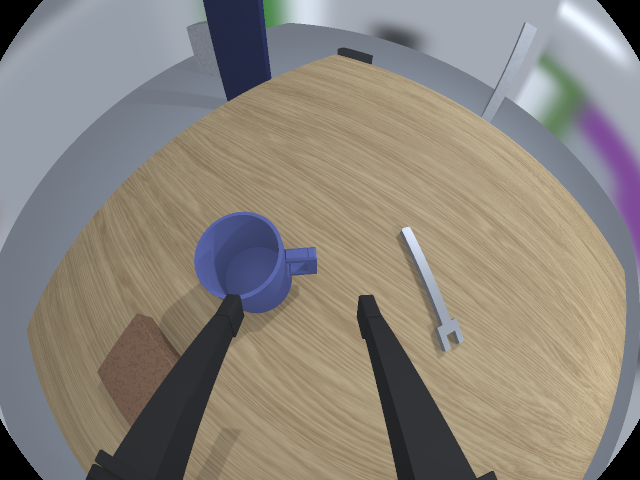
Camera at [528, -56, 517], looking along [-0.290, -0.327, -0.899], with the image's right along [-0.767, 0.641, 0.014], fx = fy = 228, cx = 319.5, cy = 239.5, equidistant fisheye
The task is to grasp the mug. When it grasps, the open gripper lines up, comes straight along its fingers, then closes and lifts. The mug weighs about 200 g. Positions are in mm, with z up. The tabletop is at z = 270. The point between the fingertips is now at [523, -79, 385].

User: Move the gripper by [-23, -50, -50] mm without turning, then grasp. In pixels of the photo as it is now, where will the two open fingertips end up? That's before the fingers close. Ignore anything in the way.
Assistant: [250, 255] and [328, 254]

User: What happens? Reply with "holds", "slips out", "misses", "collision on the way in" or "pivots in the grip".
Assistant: holds

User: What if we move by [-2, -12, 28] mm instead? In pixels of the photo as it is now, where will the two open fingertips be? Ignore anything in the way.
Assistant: [217, 274] and [354, 275]

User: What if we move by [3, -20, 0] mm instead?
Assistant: [222, 282] and [331, 284]

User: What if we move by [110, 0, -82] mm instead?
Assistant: [186, 380] and [249, 391]

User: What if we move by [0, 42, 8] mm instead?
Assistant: [283, 363] and [408, 357]

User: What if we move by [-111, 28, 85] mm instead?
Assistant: [464, 136] and [549, 163]

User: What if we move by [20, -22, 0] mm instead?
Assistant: [201, 296] and [307, 300]

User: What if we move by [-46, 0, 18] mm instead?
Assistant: [300, 249] and [418, 248]

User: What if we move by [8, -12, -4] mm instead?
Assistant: [224, 298] and [333, 301]
